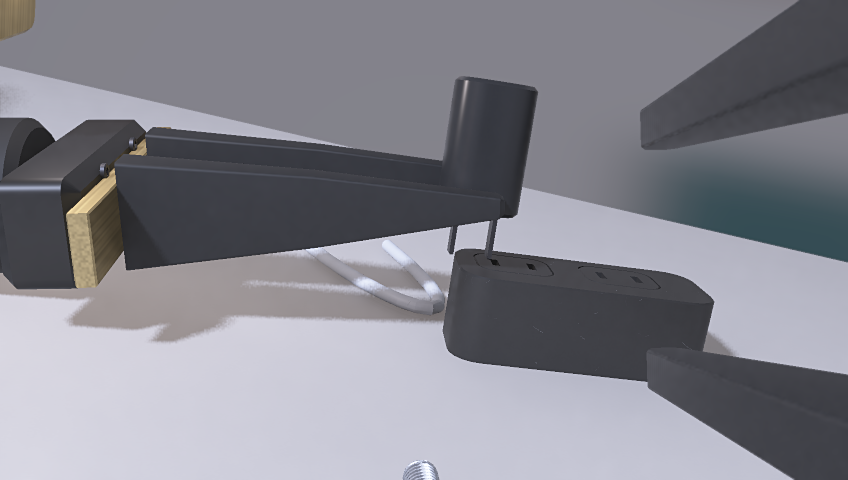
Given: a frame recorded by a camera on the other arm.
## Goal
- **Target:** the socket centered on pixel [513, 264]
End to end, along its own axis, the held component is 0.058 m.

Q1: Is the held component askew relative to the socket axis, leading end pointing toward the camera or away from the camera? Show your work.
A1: If it were straight, the held component would be seen about 75° from end-on
It's seen about 81° from end-on
Its tail end leans 81 - 75 = 6° away from the camera, so its leading end points toward the camera
Answer: Toward
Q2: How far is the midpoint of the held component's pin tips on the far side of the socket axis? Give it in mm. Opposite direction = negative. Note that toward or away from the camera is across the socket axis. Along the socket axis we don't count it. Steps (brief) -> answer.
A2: Leading end at (468, 255), socket at (513, 264)
Gap along the axis ≈ 2.7 mm
Pushed straight in, it lands at (467, 263)
Its miss has a component of 6.3 px toward the camera
Scale that way ≈ 0.76 px/mm
Offset = 6.3 / 0.76 = 8.3 mm
Answer: -8.3
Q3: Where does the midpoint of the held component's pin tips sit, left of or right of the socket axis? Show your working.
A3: Leading end at (468, 255), socket at (513, 264)
Gap along the axis ≈ 2.7 mm
Pushed straight in, it lands at (467, 263)
Its miss has a component of 45.3 px left
Scale that way ≈ 2.97 px/mm
Offset = 45.3 / 2.97 = 15.3 mm
Answer: Left
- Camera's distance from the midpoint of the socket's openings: 30.4 cm
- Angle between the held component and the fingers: 99°
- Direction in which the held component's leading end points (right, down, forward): [-0.15, 0.98, 0.15]
